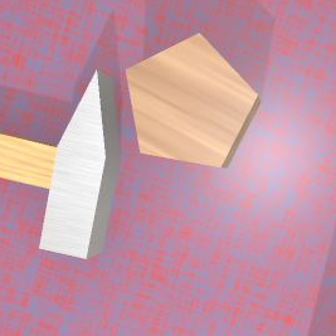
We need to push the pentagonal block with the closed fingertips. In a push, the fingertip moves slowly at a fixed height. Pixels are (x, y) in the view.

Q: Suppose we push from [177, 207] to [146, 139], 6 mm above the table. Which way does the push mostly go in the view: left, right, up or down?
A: up

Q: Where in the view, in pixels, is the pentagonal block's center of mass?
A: [194, 107]

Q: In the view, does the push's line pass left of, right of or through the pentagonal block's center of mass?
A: Left of it

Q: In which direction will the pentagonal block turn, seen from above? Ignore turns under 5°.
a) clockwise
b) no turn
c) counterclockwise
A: a
